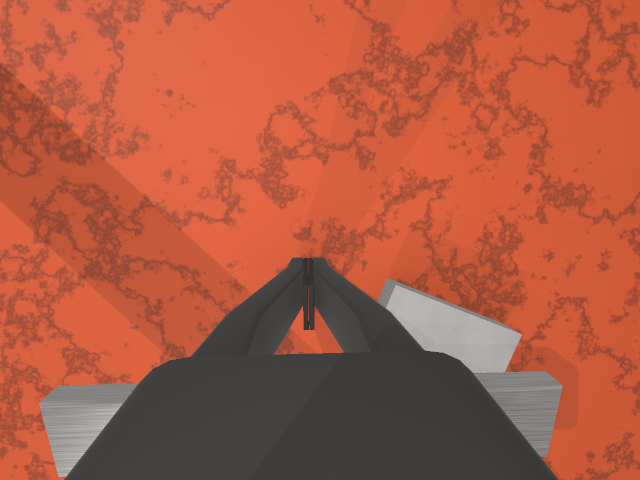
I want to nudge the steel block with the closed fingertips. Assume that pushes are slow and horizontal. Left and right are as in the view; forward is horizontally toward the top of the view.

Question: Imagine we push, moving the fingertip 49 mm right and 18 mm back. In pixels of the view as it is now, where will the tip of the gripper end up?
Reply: (397, 307)

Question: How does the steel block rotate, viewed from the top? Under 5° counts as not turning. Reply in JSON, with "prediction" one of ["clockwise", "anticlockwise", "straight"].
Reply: {"prediction": "straight"}
